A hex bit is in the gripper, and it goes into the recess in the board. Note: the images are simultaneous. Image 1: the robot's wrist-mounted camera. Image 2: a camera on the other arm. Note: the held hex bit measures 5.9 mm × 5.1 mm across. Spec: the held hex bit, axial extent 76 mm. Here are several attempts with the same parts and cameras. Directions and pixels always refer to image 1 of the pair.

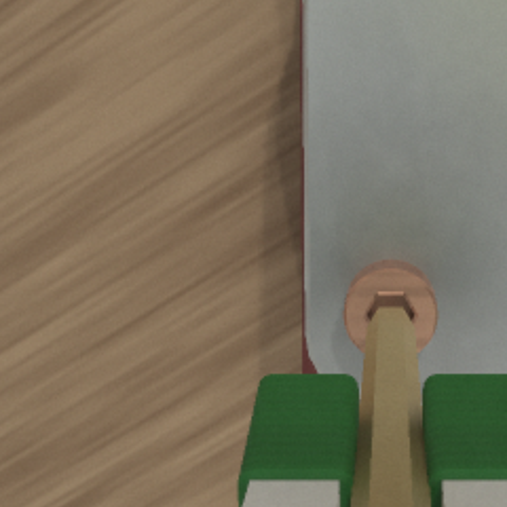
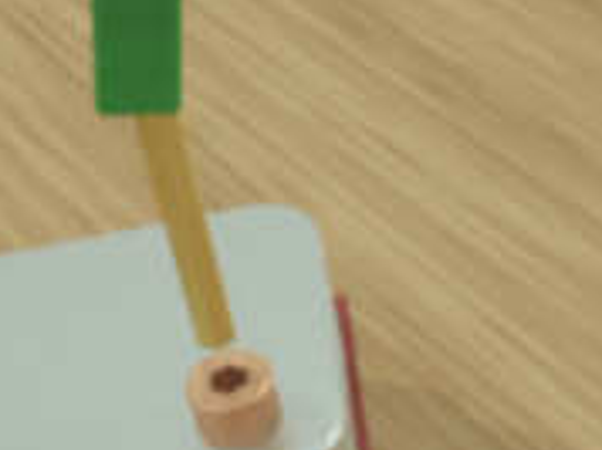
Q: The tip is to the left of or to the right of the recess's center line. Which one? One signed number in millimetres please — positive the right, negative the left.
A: 0.0

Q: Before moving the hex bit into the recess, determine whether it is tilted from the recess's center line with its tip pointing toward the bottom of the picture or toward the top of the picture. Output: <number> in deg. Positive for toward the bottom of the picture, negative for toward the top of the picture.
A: 0
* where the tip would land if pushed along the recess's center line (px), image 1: [390, 315]
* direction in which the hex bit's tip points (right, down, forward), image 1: [0.00, -0.11, 0.99]
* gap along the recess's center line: 7.1 mm

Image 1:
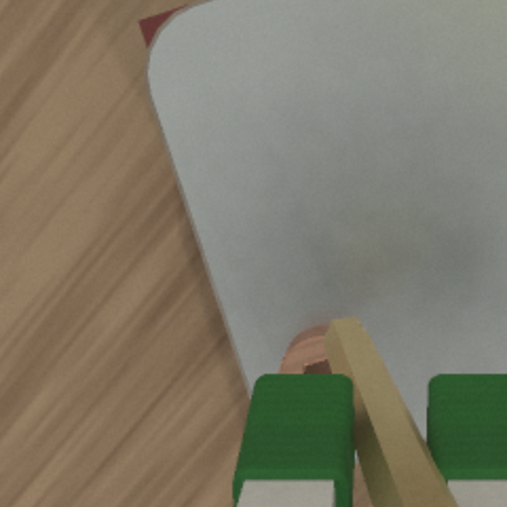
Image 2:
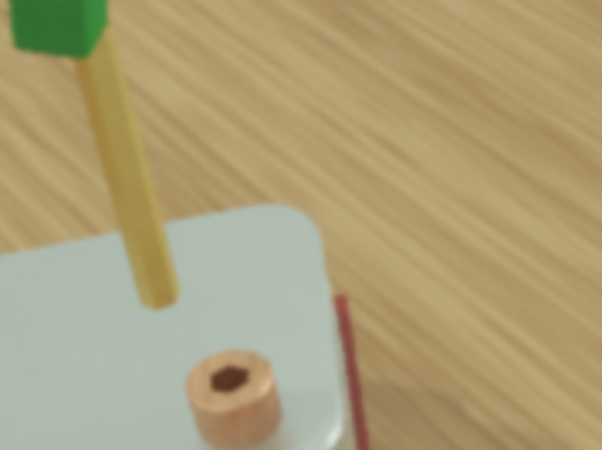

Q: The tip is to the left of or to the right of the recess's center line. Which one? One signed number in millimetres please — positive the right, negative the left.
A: 3.4

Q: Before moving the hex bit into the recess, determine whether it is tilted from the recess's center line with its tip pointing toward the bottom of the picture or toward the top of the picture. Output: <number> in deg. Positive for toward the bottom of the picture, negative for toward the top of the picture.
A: 2
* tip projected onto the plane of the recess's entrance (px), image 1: [348, 320]
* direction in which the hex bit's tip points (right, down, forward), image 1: [-0.11, -0.08, 0.99]
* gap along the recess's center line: 10.7 mm

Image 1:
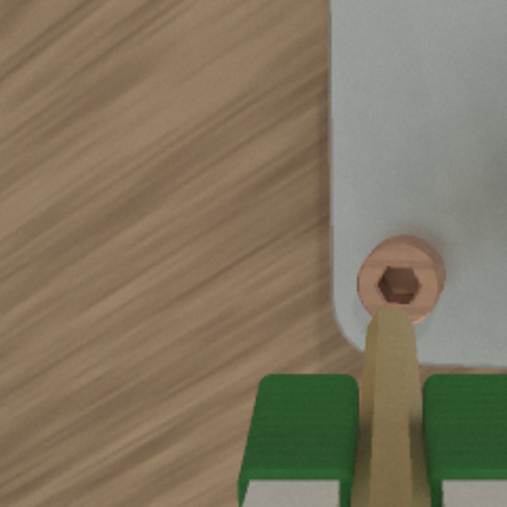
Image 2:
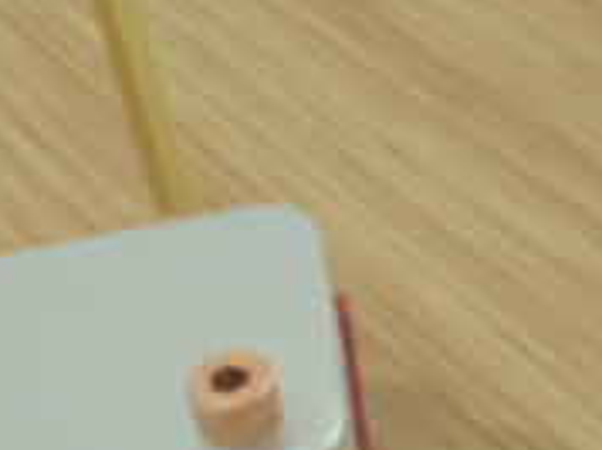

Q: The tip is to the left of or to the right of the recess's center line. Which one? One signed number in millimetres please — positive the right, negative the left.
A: 2.9

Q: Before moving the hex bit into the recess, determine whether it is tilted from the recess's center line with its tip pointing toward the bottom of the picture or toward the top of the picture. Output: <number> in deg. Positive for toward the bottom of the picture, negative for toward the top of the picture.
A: 2
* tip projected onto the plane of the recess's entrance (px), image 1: [417, 280]
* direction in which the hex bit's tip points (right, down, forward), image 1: [0.00, -0.11, 0.99]
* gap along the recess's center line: 27.6 mm
